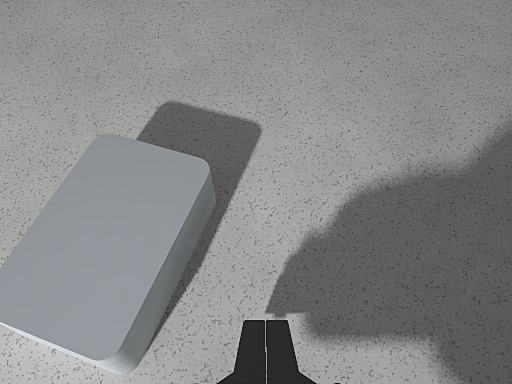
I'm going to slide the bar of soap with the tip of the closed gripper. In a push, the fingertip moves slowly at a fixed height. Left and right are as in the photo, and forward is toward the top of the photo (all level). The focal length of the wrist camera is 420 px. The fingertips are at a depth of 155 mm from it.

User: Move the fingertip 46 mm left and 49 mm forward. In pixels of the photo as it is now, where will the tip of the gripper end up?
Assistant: (157, 215)

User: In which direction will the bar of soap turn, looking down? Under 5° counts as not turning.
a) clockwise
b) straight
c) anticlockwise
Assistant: c
